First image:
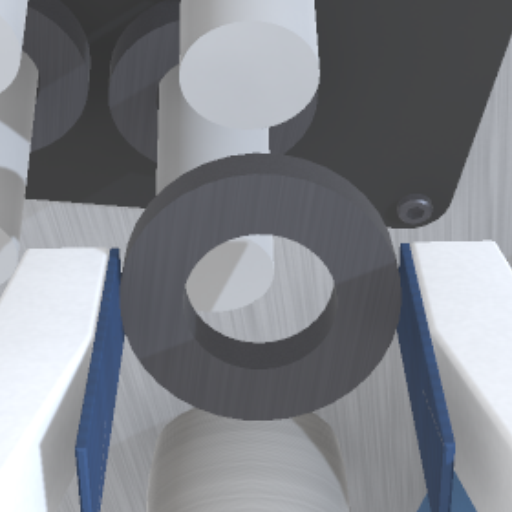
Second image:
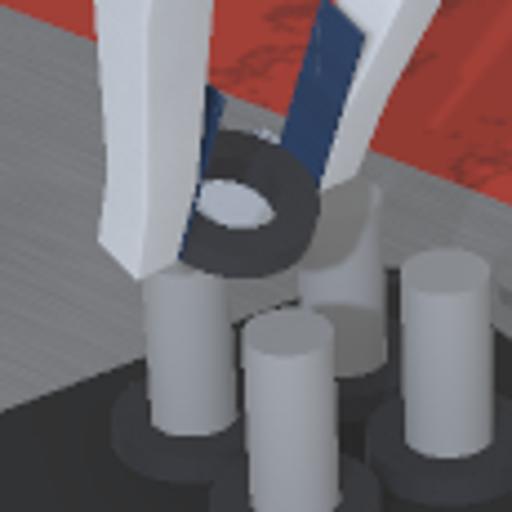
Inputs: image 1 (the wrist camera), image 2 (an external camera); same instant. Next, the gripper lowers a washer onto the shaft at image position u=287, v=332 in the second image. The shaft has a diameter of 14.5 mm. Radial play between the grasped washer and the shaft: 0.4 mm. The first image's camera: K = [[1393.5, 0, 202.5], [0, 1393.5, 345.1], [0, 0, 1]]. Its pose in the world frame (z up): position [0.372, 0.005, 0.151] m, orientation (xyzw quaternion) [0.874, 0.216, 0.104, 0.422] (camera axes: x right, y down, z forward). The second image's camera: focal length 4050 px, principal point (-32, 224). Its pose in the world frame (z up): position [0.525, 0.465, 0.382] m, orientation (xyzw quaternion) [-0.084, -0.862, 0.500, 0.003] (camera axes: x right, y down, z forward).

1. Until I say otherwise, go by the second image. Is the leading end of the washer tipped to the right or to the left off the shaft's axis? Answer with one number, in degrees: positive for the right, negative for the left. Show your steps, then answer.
Leading end at (227, 215)
10 mm back along its center line: (240, 171)
If it were straight, that would be at (224, 160)
The difference has a component of 15.0 px to the right
At about 6.32 px/mm, that's 15.0 / 6.32 = 2.4 mm
Its back end leans asin(2.4 / 10) = 14° that way, so its leading end points to the left
So: -14

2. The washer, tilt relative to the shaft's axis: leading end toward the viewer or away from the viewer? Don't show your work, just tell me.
away

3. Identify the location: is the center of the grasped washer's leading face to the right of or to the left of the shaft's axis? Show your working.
Leading end at (227, 215), shaft at (287, 332)
Gap along the axis ≈ 16.6 mm
Pushed straight on, it lands at (232, 304)
Its miss has a component of 53.5 px to the left
Scale that way ≈ 6.23 px/mm
Offset = 53.5 / 6.23 = 8.6 mm
So: left

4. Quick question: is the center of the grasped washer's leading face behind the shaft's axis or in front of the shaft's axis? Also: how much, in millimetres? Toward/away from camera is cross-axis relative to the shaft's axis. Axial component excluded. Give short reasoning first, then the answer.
The second image: leading end at (227, 215), shaft at (287, 332)
The first image: leading end at (259, 278), shaft at (249, 77)
Let g be the gap along the axis, d the offset away from the second image's camera, and s the offset to the right in the second image
s ≈ -8.6 mm
In the second image it looks 18.9 mm out along the axis: 0.85 g + 0.53 d = 18.9
In the first image it looks 0.4 mm across the axis (right is positive): -0.66 d - 0.75 s = 0.4
Solving: g = 16.5 mm, d = 9.2 mm
So: behind, 9.2 mm
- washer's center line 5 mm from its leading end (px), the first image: (259, 302)
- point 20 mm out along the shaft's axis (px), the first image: (253, 218)
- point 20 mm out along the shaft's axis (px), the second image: (282, 223)
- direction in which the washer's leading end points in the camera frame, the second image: [-0.15, 0.69, 0.71]
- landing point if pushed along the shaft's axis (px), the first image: (255, 165)
